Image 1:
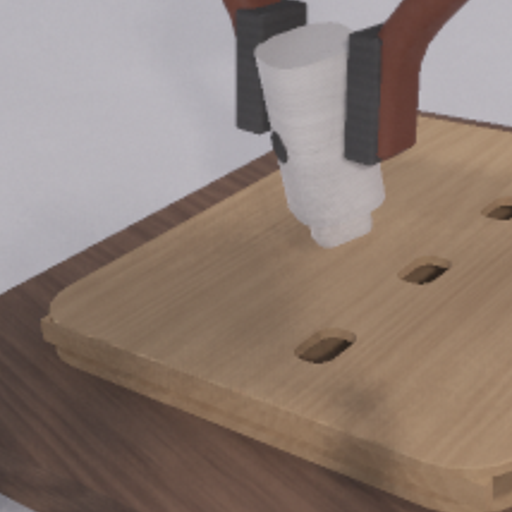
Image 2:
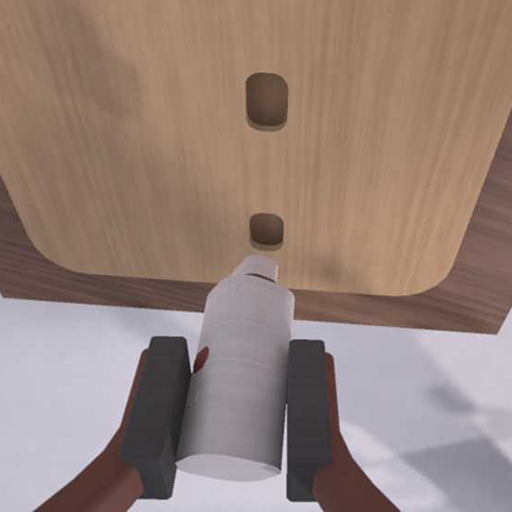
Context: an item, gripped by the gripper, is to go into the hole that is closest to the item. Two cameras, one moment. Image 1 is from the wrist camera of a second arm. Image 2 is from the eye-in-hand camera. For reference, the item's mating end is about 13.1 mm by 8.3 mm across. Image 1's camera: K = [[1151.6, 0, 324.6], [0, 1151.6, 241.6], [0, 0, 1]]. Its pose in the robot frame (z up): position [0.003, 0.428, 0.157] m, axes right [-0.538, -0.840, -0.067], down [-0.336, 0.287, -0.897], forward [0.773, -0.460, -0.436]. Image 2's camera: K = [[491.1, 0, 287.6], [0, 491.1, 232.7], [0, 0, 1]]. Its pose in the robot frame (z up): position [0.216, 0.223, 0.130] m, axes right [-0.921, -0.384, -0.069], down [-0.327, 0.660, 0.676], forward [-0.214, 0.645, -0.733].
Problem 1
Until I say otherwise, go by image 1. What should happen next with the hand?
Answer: Swing the item's rear end 6° to the right and 8° further from the camera, pivoting on its tip. Roll it 29° anticlockwise, as seen from its rear end. Shift the item 0.55 cm to the left and 0.77 cm nearer to the camera. Then guide it straight in.
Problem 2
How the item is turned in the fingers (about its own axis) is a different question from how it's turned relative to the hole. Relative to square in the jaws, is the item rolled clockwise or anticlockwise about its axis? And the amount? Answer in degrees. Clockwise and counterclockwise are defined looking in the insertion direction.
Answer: clockwise, 29°
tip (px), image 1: (342, 232)
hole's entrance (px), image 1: (325, 345)
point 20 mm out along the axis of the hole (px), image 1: (319, 264)
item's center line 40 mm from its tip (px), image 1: (310, 65)
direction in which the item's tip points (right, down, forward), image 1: [0.17, 0.82, 0.55]
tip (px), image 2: (254, 269)
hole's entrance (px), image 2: (266, 232)
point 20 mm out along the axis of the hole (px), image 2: (258, 284)
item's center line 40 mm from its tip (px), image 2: (230, 443)
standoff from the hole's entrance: 2.34 cm
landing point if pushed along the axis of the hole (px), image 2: (264, 207)
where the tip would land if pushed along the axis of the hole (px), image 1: (348, 325)
